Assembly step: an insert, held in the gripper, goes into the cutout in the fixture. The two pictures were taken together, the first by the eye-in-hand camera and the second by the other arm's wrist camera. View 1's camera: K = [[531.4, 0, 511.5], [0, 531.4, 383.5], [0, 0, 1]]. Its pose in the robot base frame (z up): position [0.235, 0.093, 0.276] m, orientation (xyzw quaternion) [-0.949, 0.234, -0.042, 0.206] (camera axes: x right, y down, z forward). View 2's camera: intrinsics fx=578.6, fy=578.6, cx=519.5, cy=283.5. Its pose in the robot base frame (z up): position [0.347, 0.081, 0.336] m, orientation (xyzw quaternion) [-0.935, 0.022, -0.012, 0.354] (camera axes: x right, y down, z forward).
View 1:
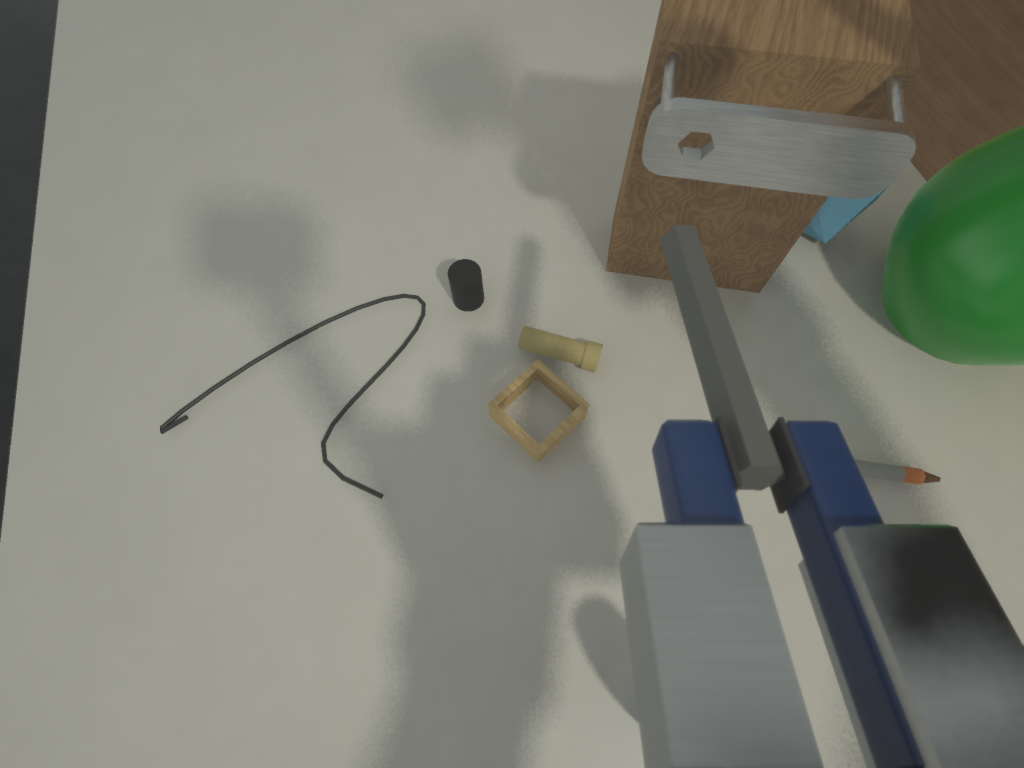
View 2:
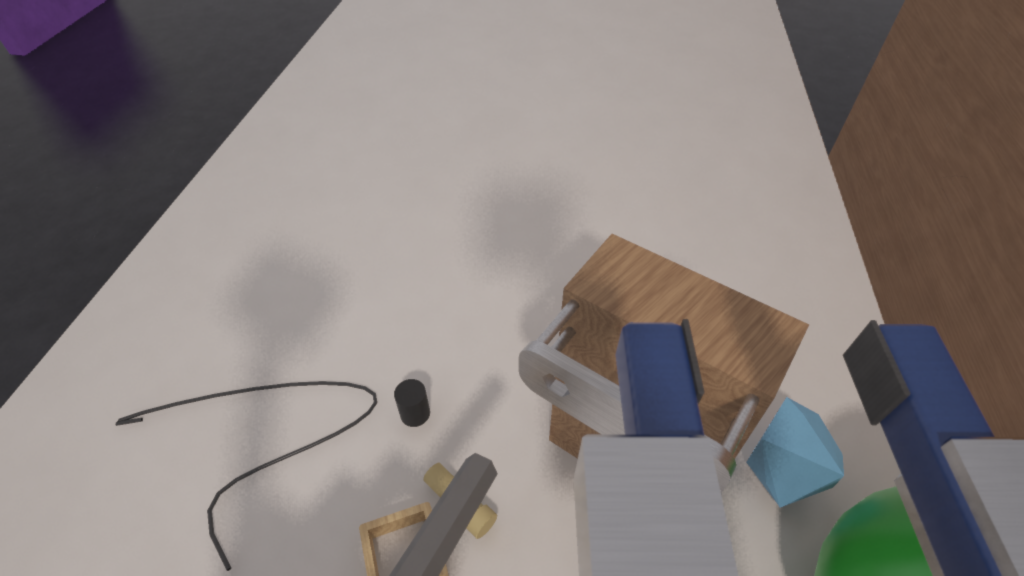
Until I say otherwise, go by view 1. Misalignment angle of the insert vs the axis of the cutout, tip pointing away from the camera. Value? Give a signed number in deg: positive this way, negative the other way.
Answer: 12
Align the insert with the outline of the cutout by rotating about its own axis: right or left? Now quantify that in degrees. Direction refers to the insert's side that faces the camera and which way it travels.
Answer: 0°
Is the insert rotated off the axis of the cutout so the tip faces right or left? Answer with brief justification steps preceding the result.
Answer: Tip at (679, 239)
50 mm back along its center line: (714, 346)
If it were straight, that would be at (669, 368)
The difference has a component of 41.8 px right
At about 3.58 px/mm, that's 41.8 / 3.58 = 11.7 mm
Its tail end leans asin(11.7 / 50) = 14° that way, so its tip points left
Final answer: Left
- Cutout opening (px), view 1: (696, 146)
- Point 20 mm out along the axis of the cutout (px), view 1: (693, 185)
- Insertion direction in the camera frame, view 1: [0.19, -0.90, 0.40]
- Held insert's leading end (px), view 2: (481, 466)
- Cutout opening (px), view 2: (555, 385)
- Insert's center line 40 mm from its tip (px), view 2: (425, 557)
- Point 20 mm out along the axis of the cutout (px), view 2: (528, 421)
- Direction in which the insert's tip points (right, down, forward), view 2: [0.40, -0.49, 0.78]
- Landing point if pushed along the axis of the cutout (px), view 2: (548, 381)
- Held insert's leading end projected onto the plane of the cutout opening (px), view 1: (686, 145)
